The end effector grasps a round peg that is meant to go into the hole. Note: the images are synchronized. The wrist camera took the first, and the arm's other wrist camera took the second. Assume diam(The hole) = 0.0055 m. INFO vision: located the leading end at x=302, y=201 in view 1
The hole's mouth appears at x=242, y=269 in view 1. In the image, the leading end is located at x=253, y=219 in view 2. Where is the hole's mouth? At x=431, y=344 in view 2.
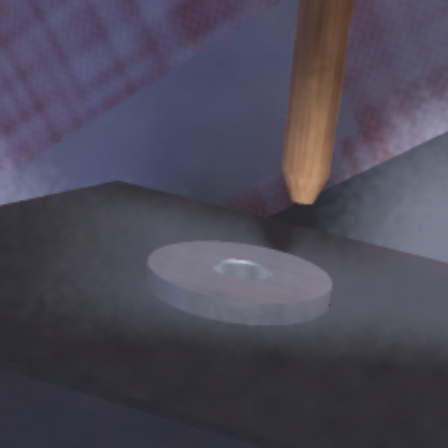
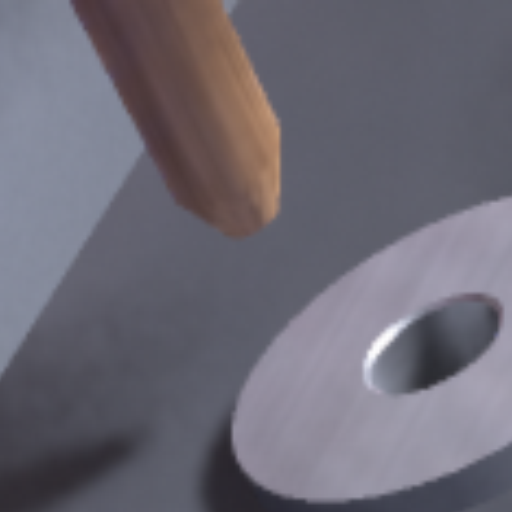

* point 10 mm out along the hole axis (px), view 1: x=252, y=164
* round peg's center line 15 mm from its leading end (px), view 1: x=322, y=37
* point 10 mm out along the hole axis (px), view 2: x=353, y=151
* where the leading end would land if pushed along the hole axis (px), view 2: x=302, y=325
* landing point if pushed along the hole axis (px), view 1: x=294, y=258
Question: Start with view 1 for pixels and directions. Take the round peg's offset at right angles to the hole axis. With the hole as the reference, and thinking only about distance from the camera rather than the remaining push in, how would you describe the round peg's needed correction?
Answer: Closer to the camera
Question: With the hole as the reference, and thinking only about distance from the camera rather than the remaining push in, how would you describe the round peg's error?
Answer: Further from the camera than the target
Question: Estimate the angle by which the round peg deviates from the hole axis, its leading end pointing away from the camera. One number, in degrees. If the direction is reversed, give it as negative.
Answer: -1
